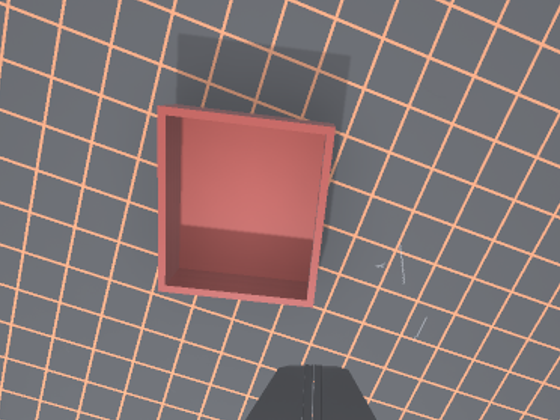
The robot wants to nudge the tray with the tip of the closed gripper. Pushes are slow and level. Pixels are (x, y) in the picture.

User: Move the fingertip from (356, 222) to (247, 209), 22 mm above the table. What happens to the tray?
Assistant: It slides along with almost no turn.
